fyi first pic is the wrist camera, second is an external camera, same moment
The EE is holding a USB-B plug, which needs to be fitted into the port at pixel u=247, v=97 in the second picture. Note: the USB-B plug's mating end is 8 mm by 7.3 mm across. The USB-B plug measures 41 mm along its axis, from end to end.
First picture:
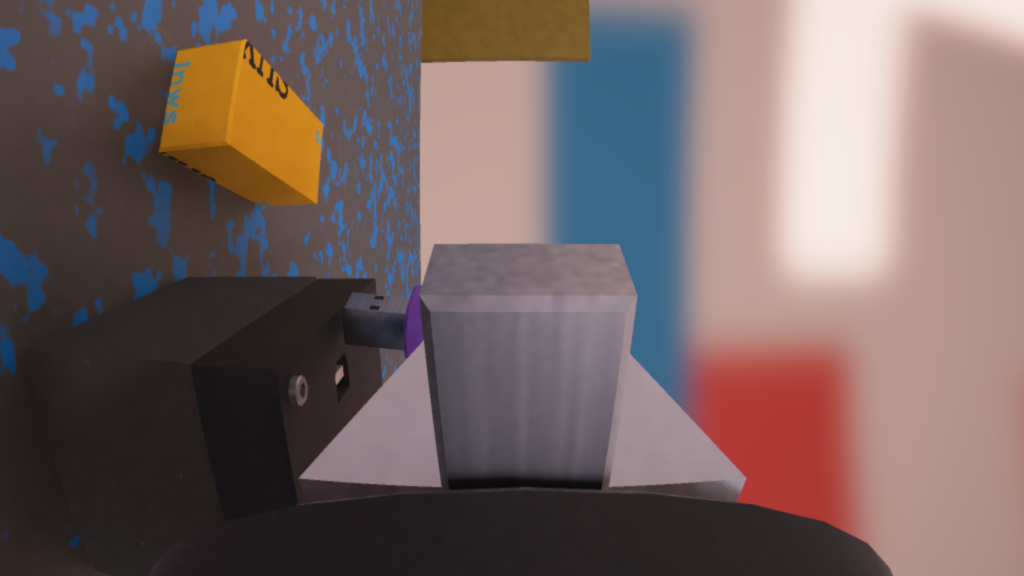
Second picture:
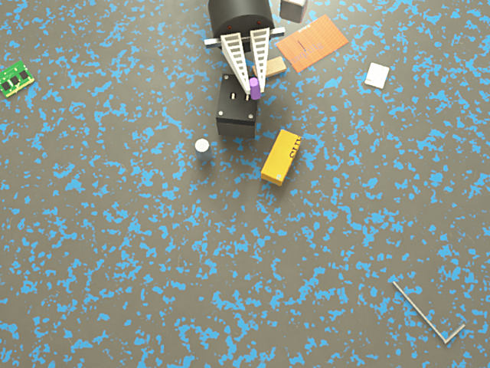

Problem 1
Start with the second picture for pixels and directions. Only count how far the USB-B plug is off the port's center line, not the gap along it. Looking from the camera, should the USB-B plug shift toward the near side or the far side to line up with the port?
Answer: Far side
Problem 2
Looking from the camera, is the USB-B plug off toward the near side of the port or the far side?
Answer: Near side
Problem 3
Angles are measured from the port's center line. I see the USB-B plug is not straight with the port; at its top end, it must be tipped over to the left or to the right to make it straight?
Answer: It must be tipped to the right.
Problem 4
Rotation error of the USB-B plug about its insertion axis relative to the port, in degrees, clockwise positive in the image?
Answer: -17
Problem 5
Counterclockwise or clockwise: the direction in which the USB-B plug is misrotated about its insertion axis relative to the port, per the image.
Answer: counterclockwise
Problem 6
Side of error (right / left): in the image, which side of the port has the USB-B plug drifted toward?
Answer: Right
